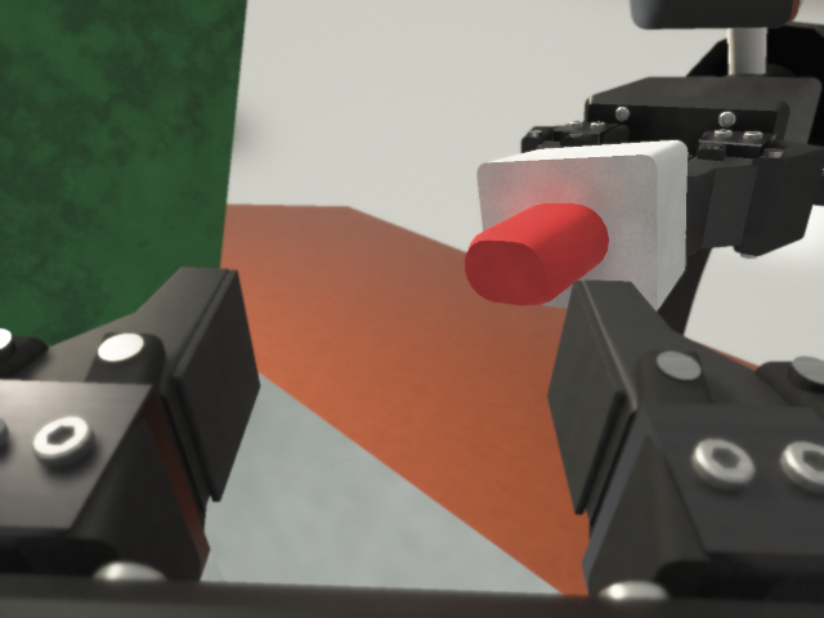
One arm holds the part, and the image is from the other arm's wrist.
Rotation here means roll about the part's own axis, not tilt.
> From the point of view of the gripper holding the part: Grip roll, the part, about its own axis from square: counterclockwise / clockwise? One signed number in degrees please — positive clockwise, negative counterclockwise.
8.2
